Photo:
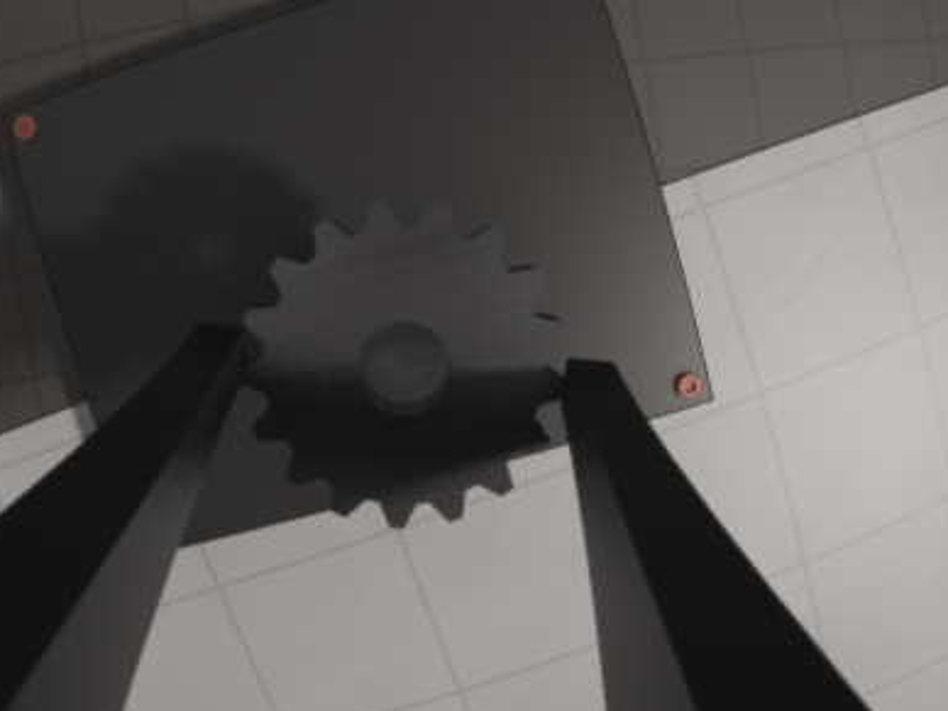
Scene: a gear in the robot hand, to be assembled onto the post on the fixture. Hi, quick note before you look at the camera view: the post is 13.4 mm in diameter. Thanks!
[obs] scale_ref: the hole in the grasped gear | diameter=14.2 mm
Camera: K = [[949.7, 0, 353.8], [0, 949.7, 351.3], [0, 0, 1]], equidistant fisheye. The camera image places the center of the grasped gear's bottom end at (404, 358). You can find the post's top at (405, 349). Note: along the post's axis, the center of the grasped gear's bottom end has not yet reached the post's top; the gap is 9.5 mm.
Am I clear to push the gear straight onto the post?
Yes. It's lined up and straight, so push it straight on.
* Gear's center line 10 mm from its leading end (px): (403, 368)
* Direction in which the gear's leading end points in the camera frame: [0.07, -0.13, 0.99]
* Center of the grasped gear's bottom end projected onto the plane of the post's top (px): (405, 350)
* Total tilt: 0 deg
